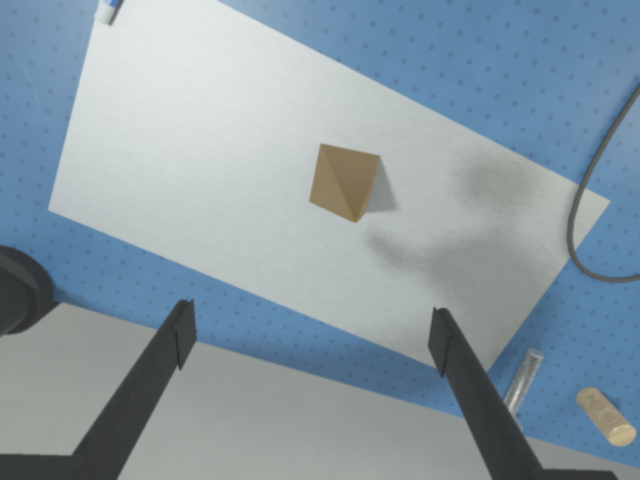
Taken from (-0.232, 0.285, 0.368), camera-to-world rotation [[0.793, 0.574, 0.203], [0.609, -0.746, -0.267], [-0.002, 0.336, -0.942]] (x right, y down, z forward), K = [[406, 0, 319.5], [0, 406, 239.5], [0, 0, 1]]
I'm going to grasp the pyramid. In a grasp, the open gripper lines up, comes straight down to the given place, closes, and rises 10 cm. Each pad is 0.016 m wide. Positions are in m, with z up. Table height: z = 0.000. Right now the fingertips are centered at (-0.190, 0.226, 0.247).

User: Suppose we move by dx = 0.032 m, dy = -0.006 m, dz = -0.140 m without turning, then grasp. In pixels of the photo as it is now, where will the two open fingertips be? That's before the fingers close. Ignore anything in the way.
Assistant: (289, 244) and (406, 248)

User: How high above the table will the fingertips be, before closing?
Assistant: 0.107 m

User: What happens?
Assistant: The fingers miss it, and close on air.
